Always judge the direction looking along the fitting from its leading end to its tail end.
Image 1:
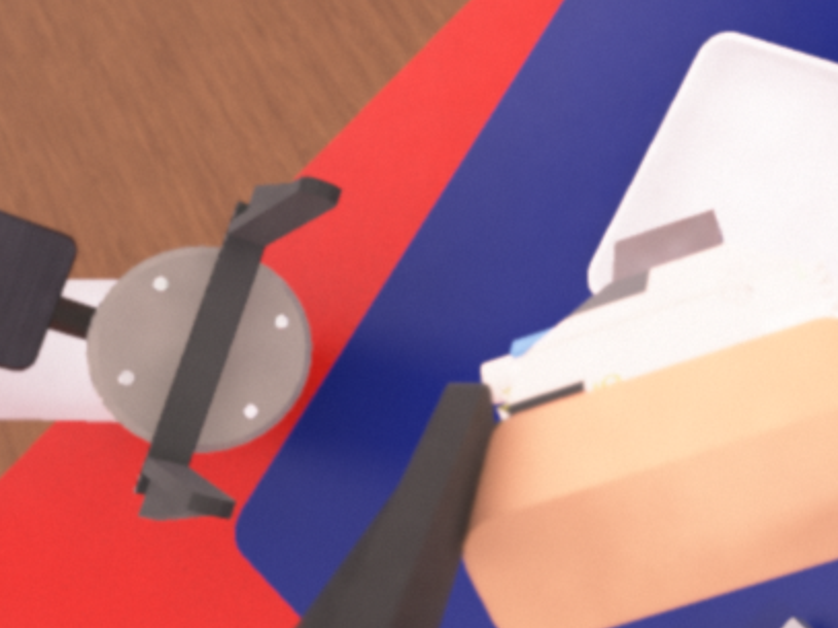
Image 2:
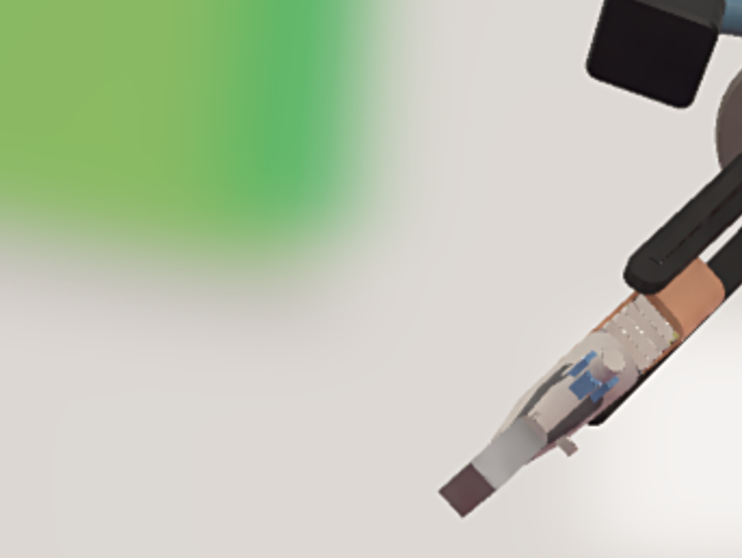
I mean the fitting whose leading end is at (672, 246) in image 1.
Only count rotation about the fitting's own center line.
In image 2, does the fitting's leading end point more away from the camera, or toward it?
Toward
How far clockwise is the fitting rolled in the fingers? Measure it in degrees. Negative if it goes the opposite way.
+19
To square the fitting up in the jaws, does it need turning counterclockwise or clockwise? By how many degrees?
Counterclockwise, 19°
